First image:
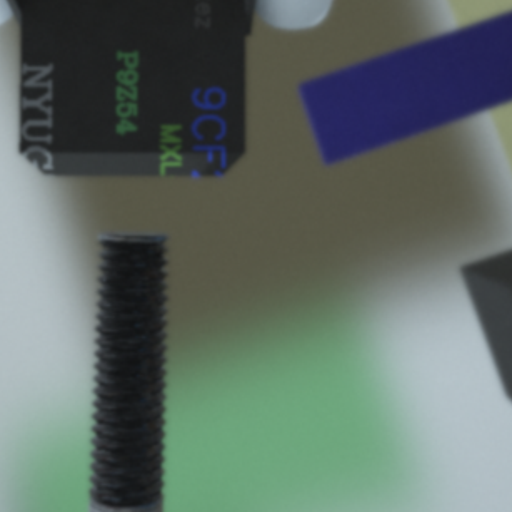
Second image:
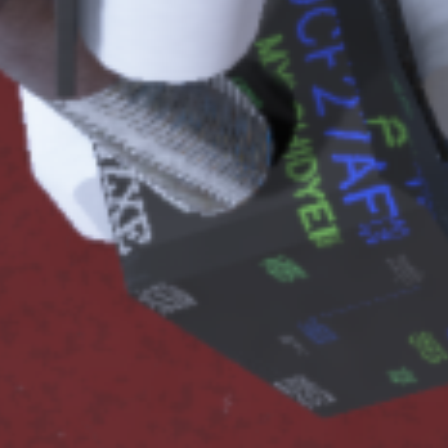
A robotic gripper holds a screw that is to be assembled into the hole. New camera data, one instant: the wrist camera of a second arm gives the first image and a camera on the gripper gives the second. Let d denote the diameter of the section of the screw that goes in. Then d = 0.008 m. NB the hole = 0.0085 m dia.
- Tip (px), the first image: (134, 233)
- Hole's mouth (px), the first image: (139, 176)
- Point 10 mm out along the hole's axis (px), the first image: (139, 275)
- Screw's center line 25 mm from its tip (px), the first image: (127, 475)
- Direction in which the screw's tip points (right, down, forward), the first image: [0.02, -1.00, 0.07]
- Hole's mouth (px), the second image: (234, 120)
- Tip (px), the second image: (213, 155)
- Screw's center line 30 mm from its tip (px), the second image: (53, 10)
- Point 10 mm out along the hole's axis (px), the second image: (196, 78)
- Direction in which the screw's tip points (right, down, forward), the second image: [0.32, 0.15, 0.93]
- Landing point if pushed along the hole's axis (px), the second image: (235, 177)
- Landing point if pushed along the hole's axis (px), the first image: (134, 176)
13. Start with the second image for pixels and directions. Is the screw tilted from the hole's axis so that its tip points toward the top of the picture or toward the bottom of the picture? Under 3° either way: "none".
none
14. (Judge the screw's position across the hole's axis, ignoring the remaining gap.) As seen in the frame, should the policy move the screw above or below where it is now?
Above
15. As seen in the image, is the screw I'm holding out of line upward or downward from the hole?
downward
